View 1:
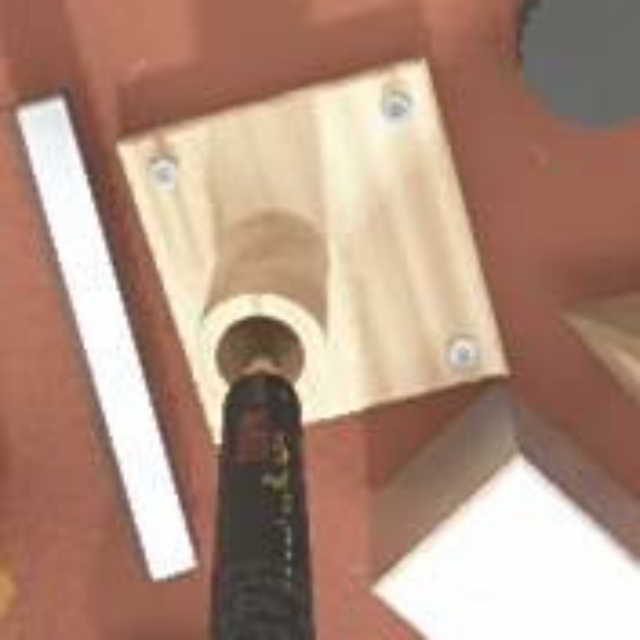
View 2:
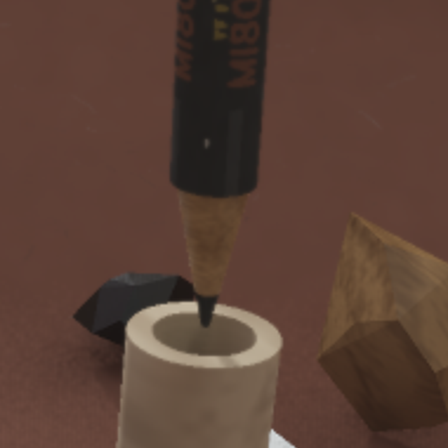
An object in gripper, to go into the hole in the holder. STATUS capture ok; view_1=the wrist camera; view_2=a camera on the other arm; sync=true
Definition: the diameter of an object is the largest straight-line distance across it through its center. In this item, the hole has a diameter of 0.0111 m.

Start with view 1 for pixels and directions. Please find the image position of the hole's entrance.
(260, 357)
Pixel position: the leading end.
(261, 356)
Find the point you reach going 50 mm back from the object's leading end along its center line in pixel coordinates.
(261, 555)
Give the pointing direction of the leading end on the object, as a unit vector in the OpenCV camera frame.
[0.00, -0.28, 0.96]
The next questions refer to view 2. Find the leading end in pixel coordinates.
(205, 325)
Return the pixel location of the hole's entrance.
(204, 333)
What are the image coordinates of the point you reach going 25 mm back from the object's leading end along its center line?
(218, 97)
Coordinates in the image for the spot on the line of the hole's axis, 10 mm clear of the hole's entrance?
(213, 245)
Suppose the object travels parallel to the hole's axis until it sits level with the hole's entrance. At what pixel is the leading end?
(204, 336)
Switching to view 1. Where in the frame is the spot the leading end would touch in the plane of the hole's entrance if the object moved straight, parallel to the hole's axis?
(262, 352)
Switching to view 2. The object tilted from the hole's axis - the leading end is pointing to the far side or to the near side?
Far side
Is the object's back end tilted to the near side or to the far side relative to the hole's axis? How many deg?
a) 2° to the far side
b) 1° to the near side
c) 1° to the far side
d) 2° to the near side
d
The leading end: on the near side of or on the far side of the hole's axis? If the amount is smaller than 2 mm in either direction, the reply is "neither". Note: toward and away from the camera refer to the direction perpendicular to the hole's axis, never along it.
neither
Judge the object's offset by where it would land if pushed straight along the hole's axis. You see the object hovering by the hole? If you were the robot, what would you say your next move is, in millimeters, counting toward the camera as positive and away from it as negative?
-0.7 mm
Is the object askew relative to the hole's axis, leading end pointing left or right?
Right
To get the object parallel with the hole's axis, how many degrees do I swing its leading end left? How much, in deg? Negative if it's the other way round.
+2
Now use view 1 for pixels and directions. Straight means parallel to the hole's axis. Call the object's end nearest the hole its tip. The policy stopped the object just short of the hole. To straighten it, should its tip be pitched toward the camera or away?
Its tip should be pitched toward the camera.
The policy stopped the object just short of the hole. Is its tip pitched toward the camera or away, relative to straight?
Its tip is pitched away from the camera.
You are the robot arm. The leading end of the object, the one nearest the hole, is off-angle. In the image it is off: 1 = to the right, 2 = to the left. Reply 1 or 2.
2
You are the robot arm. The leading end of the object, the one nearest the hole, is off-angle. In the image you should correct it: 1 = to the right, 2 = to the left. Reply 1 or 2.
1
